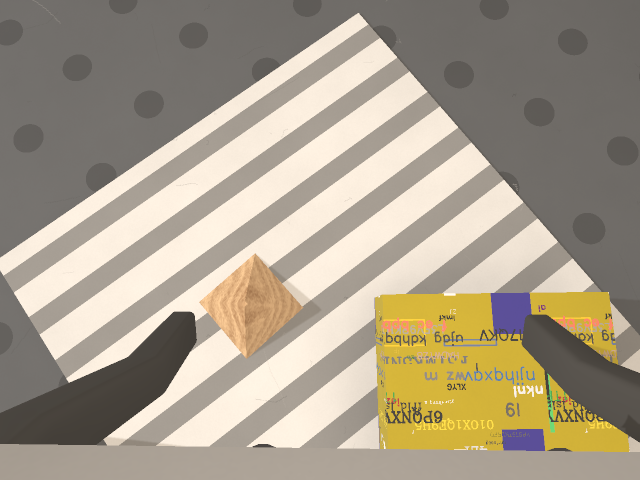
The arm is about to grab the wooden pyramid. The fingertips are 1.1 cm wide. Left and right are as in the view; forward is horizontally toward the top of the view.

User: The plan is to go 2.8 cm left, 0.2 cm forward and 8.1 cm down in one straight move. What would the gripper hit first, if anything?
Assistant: The box
